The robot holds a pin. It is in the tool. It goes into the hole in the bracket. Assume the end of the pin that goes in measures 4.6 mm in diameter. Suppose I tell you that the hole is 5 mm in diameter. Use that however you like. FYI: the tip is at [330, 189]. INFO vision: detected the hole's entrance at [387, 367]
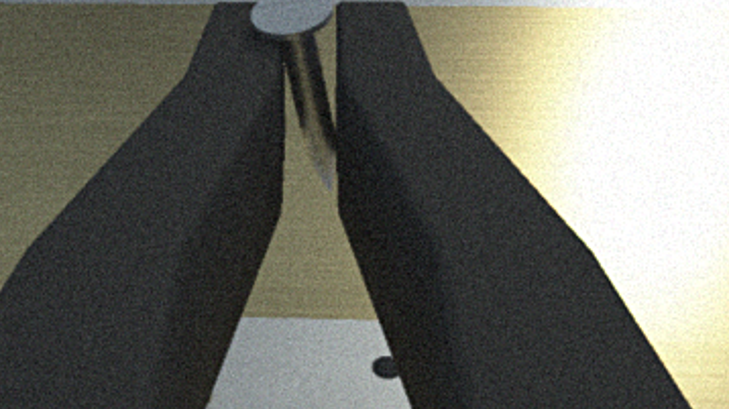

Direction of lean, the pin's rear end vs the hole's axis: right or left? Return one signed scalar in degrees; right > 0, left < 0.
-9
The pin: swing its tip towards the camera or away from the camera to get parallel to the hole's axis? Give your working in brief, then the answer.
If it were straight, the pin would be seen about 54° from end-on
It's seen about 46° from end-on
Its rear end leans 54 - 46 = 8° towards the camera, so its tip points away from the camera
Final answer: Towards
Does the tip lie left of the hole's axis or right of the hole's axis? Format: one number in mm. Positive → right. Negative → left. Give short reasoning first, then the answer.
Tip at [330, 189], hole at [387, 367]
Gap along the axis ≈ 34.8 mm
Pushed straight in, it lands at [330, 368]
Its miss has a component of 57.2 px left
Scale that way ≈ 6.39 px/mm
Offset = 57.2 / 6.39 = 9.0 mm
Final answer: -9.0
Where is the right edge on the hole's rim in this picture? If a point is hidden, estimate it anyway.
[403, 368]
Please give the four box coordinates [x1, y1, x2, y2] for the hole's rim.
[371, 356, 403, 379]
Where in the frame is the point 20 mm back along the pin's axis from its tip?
[306, 79]
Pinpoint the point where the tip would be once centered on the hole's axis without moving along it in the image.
[394, 187]
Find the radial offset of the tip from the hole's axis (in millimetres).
9.0
